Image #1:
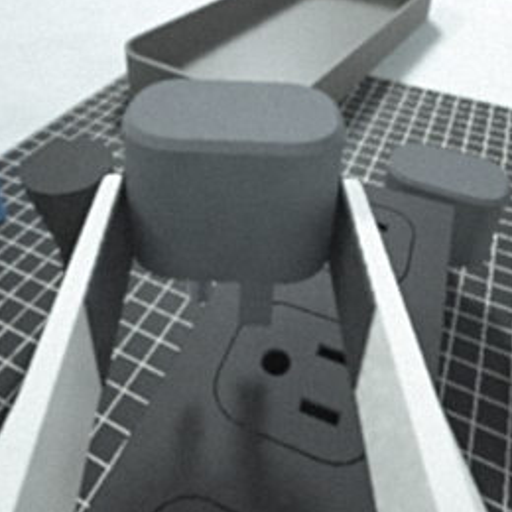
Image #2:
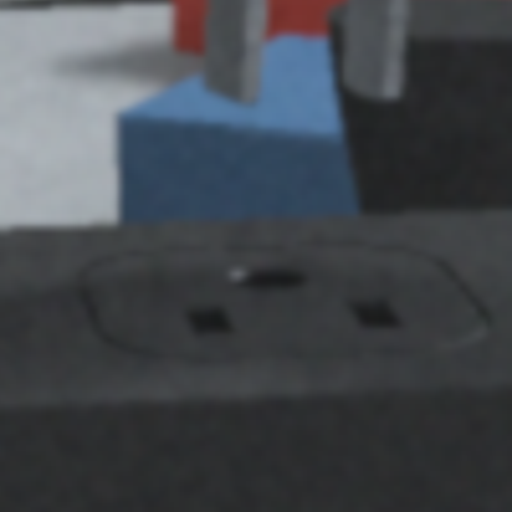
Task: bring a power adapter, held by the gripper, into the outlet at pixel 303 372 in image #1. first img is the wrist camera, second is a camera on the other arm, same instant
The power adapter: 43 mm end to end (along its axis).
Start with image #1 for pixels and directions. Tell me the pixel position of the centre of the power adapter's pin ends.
(229, 297)

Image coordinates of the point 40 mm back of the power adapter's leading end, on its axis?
(233, 124)

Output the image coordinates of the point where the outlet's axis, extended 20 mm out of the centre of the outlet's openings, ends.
(312, 307)

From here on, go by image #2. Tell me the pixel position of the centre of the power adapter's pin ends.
(268, 85)

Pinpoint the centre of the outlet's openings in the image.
(279, 298)

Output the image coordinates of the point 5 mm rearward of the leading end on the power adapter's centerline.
(272, 17)

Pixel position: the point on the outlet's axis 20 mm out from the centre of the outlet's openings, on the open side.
(278, 18)

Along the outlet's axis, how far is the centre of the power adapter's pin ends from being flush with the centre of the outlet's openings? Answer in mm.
12.1 mm

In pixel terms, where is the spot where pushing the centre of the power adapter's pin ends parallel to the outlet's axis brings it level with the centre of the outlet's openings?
(269, 242)

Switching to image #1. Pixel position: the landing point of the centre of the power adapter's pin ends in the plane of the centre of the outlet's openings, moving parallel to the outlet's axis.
(228, 335)

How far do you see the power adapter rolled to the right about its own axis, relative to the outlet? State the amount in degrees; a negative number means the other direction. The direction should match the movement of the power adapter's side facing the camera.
+21

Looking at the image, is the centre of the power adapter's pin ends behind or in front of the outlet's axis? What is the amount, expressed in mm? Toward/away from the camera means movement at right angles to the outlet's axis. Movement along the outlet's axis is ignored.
behind, 6.6 mm

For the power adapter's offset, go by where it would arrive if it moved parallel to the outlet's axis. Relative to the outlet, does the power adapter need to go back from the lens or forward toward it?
Forward toward the lens, 6.6 mm.

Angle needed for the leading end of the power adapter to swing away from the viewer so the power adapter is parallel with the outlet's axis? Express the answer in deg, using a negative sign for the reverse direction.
+4

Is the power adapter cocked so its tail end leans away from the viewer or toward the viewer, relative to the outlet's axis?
away

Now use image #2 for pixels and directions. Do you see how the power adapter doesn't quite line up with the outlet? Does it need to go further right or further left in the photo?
It needs to go further right.

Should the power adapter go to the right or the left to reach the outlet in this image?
The right
